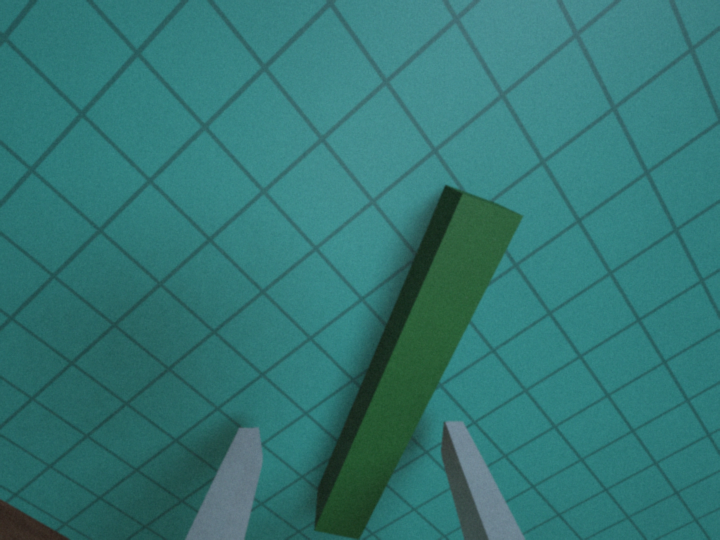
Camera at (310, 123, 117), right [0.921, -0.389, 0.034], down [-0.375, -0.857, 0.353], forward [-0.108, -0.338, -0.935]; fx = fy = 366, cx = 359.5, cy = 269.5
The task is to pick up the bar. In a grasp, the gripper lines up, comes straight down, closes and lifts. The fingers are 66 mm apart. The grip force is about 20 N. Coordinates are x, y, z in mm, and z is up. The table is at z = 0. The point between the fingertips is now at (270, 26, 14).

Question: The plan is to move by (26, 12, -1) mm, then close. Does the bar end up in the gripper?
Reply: Yes.

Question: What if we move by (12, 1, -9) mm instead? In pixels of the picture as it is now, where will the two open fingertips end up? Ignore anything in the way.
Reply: (294, 412) and (466, 407)

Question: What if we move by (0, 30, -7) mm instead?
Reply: (225, 367) and (411, 362)

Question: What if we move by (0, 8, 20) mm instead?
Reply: (234, 477) and (450, 469)

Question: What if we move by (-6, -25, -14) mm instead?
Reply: (283, 461) and (439, 456)

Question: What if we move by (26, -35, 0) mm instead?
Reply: (365, 483) and (533, 477)
